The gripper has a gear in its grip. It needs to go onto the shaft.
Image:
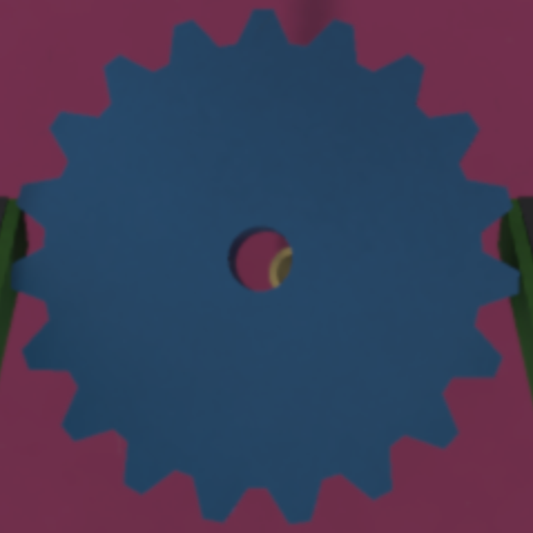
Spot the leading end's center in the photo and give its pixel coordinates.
(266, 262)
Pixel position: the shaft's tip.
(296, 273)
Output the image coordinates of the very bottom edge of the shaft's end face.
(296, 292)
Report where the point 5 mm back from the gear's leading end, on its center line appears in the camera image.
(262, 259)
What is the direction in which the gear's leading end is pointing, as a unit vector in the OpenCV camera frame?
[0.08, 0.18, 0.98]
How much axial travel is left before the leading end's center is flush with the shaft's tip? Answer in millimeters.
Can't tell exactly from nearly end-on: probably 3 to 18 mm. A look from the side would settle it.
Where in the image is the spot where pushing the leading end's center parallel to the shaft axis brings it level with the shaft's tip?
(268, 263)
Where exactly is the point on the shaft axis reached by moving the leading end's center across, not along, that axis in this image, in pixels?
(295, 273)
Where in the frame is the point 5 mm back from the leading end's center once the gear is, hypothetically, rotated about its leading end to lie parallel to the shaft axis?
(265, 262)
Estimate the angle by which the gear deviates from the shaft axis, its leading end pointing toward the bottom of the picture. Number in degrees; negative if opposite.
2
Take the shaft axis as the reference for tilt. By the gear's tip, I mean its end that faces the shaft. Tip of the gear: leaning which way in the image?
Right
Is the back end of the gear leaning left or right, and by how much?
Left, 3°
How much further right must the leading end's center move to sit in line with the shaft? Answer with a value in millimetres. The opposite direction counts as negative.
2.7
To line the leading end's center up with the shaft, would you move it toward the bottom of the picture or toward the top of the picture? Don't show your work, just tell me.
down
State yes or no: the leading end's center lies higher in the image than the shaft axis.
yes
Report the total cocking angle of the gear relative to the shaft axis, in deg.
4
